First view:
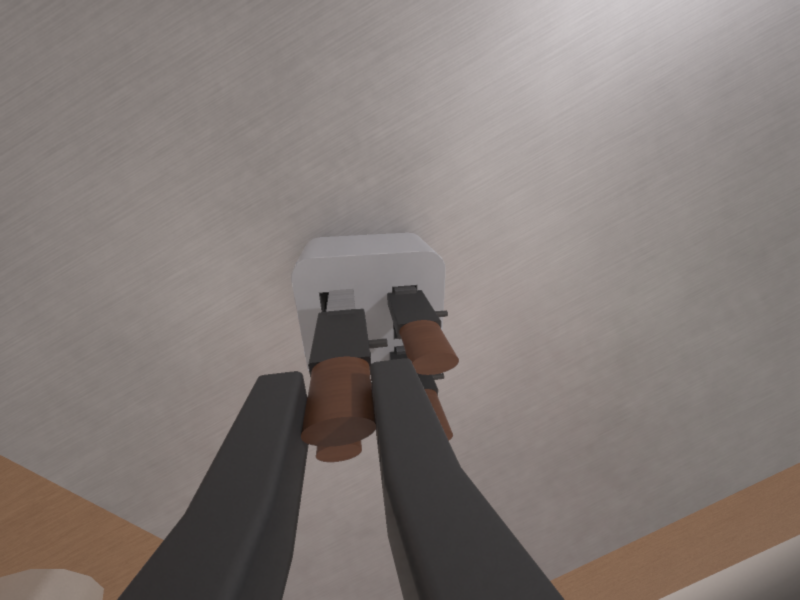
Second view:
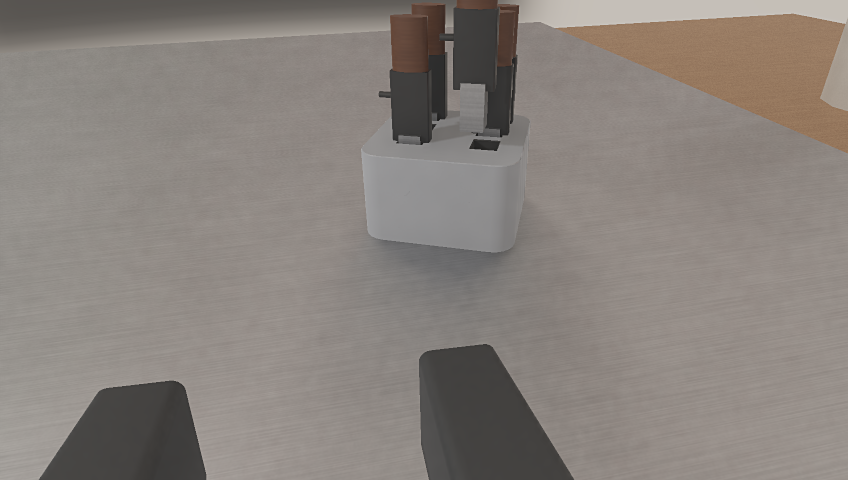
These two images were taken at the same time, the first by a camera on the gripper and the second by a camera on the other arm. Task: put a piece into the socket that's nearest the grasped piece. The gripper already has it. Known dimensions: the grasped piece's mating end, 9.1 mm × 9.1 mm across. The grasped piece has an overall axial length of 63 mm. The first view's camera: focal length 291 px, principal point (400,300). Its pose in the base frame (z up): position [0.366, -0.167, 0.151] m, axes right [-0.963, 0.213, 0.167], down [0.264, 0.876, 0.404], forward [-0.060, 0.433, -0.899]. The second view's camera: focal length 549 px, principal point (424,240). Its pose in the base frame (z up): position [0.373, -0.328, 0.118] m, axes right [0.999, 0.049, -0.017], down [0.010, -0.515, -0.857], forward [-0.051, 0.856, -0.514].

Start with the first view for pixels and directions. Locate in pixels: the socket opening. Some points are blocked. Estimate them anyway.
(334,303)
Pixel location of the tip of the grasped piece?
(342,300)
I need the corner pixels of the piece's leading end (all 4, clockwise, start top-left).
(330,290), (353,288), (354,308), (332,310)
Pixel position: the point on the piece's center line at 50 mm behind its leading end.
(340,386)
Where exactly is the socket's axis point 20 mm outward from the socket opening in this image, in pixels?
(331,326)
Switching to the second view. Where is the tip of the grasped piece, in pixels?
(473,128)
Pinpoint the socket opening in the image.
(485,144)
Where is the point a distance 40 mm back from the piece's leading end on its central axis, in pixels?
(476,18)
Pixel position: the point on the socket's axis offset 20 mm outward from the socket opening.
(487,95)
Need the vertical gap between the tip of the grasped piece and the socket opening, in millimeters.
8.3 mm
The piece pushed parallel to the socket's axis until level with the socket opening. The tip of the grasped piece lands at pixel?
(472,148)
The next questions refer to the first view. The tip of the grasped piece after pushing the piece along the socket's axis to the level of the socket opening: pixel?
(342,291)
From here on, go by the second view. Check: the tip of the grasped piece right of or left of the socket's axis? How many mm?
left, 4.8 mm
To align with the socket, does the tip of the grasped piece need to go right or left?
right
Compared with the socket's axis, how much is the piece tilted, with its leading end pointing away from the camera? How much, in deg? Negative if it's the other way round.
0
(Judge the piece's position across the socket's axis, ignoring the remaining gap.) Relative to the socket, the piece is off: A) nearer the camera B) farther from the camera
A
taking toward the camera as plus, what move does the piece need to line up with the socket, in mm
-4.3 mm
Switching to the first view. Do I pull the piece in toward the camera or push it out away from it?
Push it out away from the camera, 5.6 mm.
